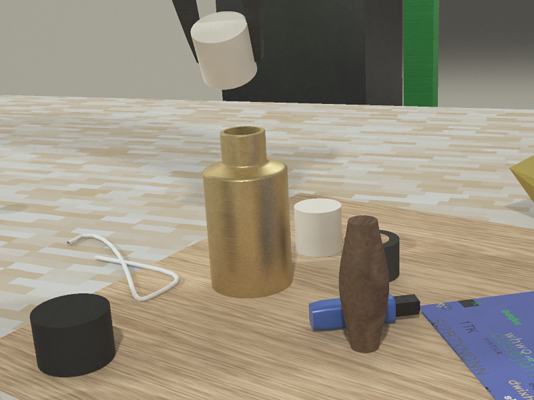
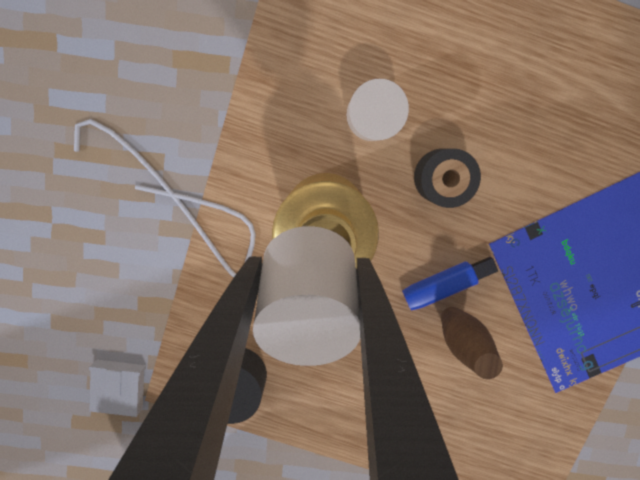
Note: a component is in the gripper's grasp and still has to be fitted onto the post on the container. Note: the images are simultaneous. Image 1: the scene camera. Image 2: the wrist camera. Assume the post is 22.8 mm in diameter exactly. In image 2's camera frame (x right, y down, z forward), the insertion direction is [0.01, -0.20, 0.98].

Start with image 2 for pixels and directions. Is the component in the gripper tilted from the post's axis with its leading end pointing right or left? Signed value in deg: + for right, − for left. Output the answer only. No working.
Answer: -1

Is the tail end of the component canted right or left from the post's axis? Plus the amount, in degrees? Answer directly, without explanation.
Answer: Right, 1°

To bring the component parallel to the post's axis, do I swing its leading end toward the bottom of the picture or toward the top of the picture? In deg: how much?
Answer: Down, 27°

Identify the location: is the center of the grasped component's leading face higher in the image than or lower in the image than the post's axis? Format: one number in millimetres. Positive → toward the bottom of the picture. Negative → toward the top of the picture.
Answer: -1.0

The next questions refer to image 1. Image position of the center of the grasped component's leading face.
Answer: x=230, y=73

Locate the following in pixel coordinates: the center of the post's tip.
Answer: x=242, y=130

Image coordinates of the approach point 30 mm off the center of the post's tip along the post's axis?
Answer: x=238, y=70

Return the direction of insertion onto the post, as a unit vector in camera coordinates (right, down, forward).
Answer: [0.05, 0.95, 0.30]

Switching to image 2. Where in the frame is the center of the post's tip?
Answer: x=325, y=245

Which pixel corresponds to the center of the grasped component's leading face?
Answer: x=309, y=262

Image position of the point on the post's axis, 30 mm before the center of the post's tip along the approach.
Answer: x=325, y=266

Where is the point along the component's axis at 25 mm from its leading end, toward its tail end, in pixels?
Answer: x=307, y=327

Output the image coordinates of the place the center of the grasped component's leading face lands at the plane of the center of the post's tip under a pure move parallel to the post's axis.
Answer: x=312, y=242

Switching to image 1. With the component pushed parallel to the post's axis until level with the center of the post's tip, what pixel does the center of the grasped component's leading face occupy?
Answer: x=234, y=130
